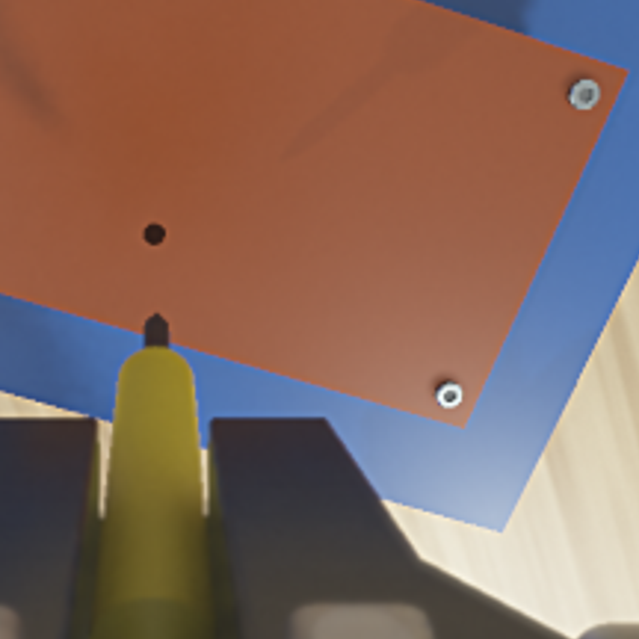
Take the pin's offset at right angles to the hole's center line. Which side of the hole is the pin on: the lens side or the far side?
the far side
